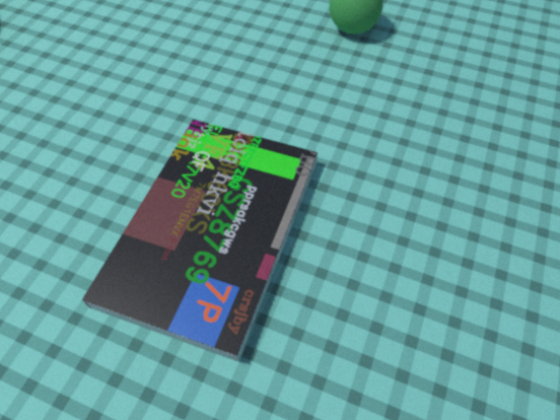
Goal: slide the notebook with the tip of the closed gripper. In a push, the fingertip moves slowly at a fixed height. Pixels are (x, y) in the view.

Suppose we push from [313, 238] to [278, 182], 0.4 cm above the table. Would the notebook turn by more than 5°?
Yes
